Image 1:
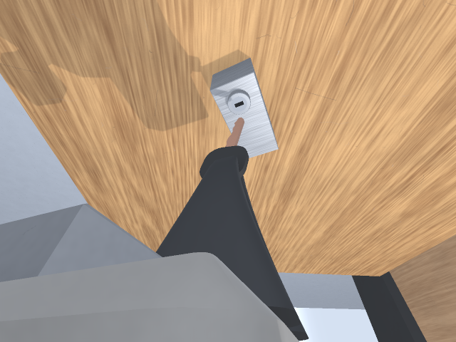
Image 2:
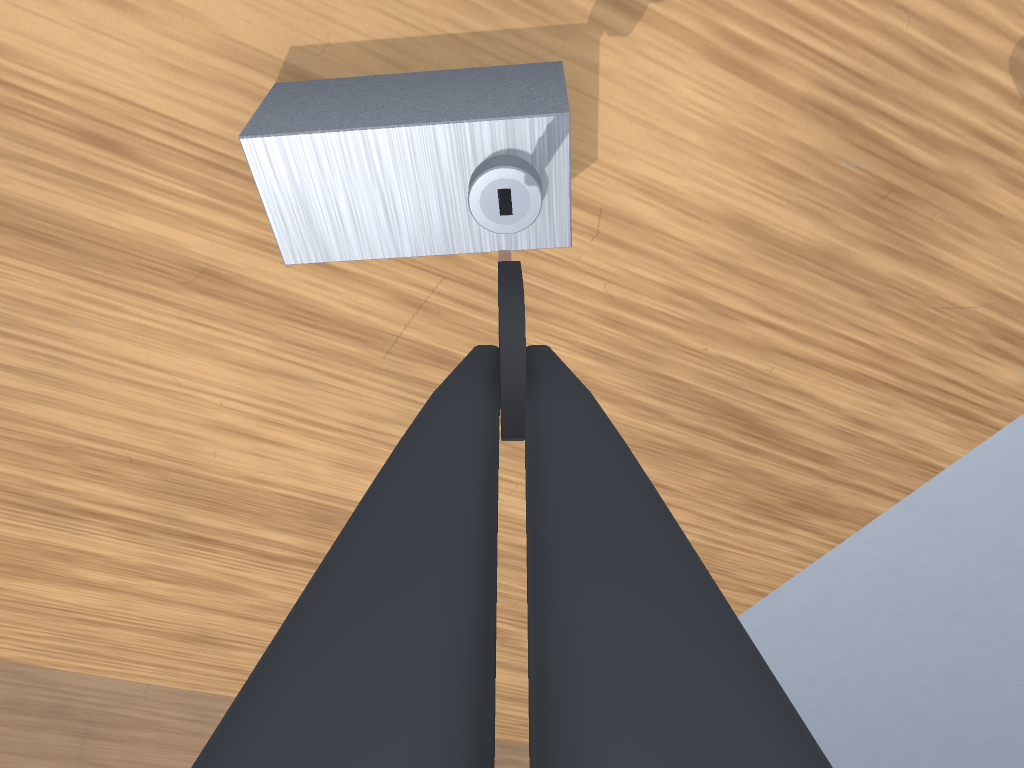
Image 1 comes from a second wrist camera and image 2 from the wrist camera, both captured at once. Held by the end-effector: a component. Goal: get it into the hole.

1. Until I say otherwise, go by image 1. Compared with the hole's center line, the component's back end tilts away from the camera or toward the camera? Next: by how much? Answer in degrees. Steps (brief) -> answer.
Leading end at [240, 119]
30 mm back along its center line: [231, 145]
If it were straight, that would be at [242, 144]
The difference has a component of 0.8 px away from the camera
At about 1.29 px/mm, that's 0.8 / 1.29 = 0.6 mm
Its back end leans asin(0.6 / 30) = 1° that way, so its leading end points toward the camera
=> 1 degree away

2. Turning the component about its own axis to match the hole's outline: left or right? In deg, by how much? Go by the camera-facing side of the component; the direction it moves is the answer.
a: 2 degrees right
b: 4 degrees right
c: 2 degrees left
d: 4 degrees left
d

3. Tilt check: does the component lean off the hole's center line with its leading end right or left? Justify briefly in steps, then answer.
Leading end at [240, 119]
30 mm back along its center line: [231, 145]
If it were straight, that would be at [242, 144]
The difference has a component of 11.4 px left
At about 1.62 px/mm, that's 11.4 / 1.62 = 7.0 mm
Its back end leans asin(7.0 / 30) = 13° that way, so its leading end points right
=> Right
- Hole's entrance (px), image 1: [239, 104]
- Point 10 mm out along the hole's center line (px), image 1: [239, 110]
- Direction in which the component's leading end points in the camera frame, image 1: [0.24, -0.71, 0.66]
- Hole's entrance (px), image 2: [505, 202]
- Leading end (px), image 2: [504, 254]
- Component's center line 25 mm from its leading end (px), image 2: [507, 298]
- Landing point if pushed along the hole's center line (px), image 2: [505, 202]
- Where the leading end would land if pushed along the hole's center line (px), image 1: [239, 104]

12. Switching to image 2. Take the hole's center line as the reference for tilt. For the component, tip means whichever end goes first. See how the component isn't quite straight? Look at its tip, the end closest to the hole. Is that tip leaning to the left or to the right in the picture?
Left

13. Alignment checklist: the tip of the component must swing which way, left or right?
right
